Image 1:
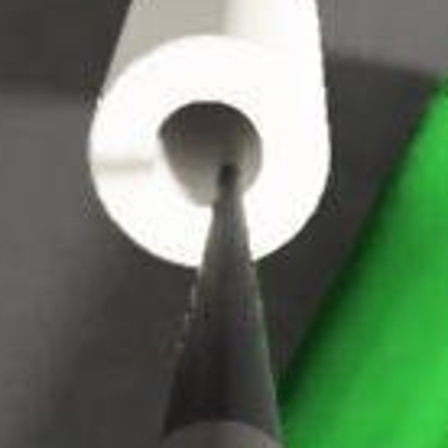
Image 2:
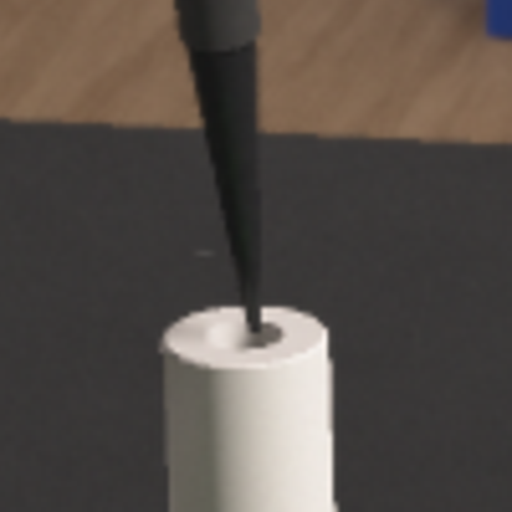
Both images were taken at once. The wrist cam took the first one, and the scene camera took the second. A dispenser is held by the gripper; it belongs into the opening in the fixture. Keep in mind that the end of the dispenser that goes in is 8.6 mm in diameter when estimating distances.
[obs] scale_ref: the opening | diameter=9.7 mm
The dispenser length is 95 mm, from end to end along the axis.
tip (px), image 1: (230, 172)
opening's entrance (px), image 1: (207, 153)
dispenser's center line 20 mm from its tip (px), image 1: (225, 303)
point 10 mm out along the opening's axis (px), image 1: (203, 192)
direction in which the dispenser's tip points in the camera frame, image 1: [0.04, -0.33, 0.94]
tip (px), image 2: (255, 329)
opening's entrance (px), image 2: (244, 334)
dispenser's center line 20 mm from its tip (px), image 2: (238, 187)
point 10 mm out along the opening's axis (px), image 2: (241, 258)
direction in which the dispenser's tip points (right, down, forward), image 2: [0.11, 0.91, 0.41]
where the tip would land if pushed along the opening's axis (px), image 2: (255, 340)
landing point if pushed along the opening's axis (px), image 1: (230, 167)
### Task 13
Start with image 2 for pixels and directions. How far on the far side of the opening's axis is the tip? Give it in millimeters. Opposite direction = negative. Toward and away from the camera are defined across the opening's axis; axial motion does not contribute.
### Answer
-1.9
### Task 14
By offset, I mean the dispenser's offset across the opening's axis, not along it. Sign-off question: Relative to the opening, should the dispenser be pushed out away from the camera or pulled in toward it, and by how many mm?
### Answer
Out away from the camera, 1.9 mm
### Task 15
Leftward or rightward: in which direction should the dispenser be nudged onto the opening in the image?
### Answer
Leftward
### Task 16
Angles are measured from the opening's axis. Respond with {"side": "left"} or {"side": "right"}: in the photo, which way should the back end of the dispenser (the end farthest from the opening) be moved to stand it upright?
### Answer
{"side": "right"}
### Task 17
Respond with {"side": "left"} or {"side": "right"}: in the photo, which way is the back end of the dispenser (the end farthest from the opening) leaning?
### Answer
{"side": "left"}
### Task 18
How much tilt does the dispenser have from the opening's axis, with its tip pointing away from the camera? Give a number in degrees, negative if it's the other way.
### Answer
9.8
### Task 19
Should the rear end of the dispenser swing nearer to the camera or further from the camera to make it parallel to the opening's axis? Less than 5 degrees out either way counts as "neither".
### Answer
further
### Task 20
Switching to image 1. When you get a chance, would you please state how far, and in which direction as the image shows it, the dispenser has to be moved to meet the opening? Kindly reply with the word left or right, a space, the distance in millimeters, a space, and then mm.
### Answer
left 2.0 mm
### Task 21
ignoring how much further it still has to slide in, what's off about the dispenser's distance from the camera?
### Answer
it's too far
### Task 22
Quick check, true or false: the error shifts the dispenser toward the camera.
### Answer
False
